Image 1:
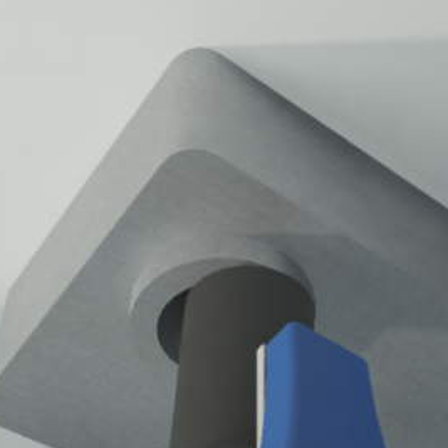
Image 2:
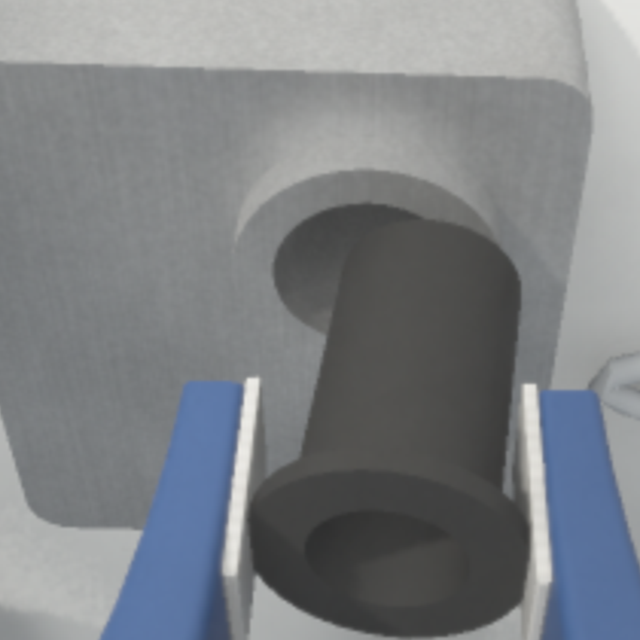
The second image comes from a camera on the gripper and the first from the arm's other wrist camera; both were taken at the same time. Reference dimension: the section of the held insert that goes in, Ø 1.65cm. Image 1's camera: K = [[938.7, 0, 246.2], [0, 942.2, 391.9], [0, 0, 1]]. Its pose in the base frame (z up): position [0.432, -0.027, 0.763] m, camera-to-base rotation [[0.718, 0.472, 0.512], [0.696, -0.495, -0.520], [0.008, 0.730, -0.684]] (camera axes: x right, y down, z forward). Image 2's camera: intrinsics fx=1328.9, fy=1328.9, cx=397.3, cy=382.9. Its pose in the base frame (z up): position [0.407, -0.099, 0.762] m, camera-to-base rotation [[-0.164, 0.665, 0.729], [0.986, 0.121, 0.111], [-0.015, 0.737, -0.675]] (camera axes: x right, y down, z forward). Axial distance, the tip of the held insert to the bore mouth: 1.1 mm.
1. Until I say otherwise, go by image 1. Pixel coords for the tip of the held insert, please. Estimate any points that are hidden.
[250, 311]

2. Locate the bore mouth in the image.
[222, 332]

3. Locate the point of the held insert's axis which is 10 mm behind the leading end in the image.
[246, 373]

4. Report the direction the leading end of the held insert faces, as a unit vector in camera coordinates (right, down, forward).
[0.05, -0.80, 0.60]

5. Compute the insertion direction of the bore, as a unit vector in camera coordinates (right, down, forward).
[-0.01, -0.73, 0.68]

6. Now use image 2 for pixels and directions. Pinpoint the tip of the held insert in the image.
[431, 288]

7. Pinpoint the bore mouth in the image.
[368, 276]

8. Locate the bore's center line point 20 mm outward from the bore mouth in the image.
[360, 445]

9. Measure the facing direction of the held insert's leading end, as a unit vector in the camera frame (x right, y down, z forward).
[0.13, -0.74, 0.66]

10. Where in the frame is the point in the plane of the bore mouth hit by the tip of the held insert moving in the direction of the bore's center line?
[431, 279]

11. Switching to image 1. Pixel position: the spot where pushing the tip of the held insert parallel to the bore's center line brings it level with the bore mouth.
[249, 306]

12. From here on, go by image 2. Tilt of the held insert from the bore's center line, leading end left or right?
right

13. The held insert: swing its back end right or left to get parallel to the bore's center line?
right
